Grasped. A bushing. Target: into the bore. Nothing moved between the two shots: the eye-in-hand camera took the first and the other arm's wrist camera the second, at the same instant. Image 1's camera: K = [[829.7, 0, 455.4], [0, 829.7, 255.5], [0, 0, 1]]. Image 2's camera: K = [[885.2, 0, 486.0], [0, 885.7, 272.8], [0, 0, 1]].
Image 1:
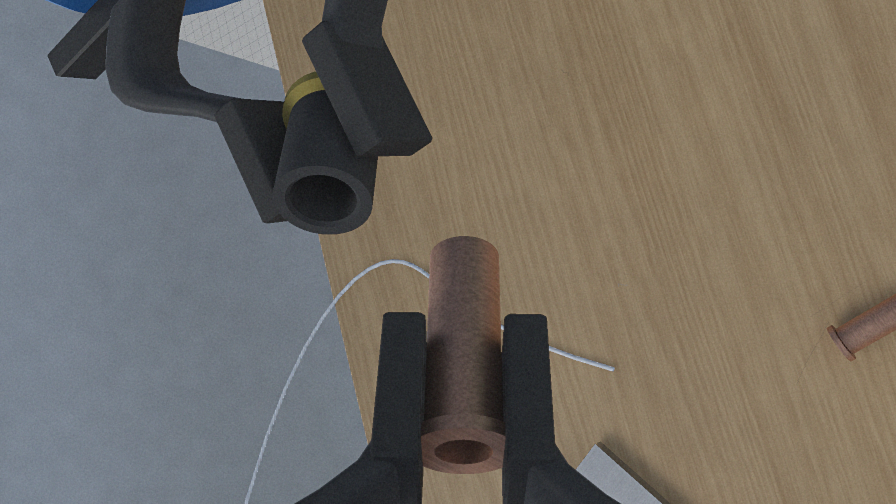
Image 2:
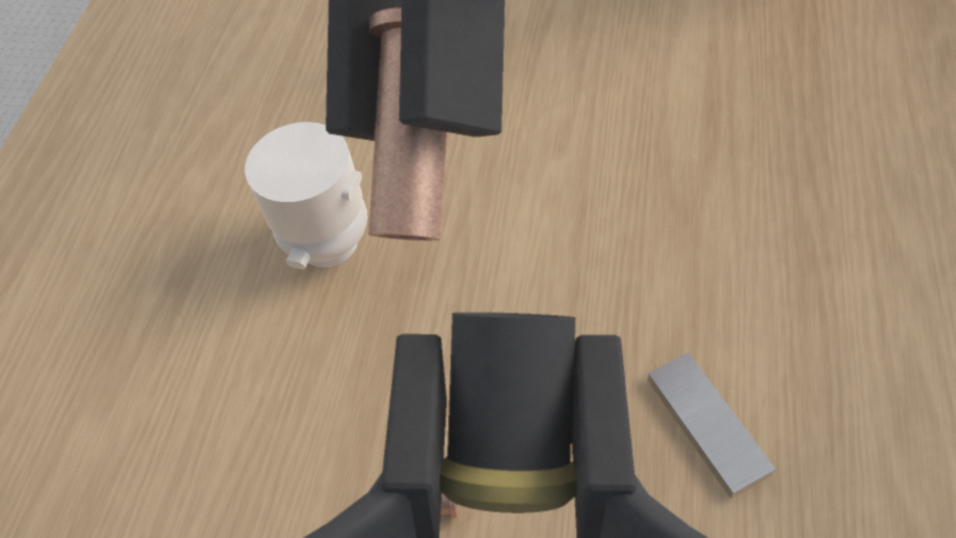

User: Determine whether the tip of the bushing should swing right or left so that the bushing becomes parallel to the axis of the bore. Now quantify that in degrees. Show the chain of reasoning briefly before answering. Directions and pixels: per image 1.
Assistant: Tip at (464, 257)
30 mm back along its center line: (463, 429)
If it were straight, that would be at (462, 425)
The difference has a component of 2.6 px right
At about 7.2 px/mm, that's 2.6 / 7.2 = 0.4 mm
Its back end leans asin(0.4 / 30) = 1° that way, so its tip points left
=> right, 1°
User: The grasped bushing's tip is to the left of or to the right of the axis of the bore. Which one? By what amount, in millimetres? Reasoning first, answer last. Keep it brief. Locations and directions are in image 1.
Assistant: Tip at (464, 257), bore at (322, 201)
Gap along the axis ≈ 10.7 mm
Pushed straight in, it lands at (465, 208)
Its miss has a component of 142.4 px right
Scale that way ≈ 5.95 px/mm
Offset = 142.4 / 5.95 = 23.9 mm
=> right, 23.9 mm
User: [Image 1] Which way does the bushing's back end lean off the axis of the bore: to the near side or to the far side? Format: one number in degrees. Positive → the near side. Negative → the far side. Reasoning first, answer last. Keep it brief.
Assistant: If it were straight, the bushing would be seen about 50° from end-on
It's seen about 53° from end-on
Its back end leans 53 - 50 = 3° to the far side, so its tip points to the near side
=> -3
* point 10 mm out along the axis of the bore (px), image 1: (315, 246)
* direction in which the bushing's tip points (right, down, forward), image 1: [0.01, -0.80, 0.61]
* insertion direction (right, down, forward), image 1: [0.02, -0.77, 0.64]
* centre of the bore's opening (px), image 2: (513, 315)
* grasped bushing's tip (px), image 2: (404, 237)
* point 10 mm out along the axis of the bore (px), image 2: (516, 240)
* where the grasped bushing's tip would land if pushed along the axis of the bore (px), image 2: (401, 306)
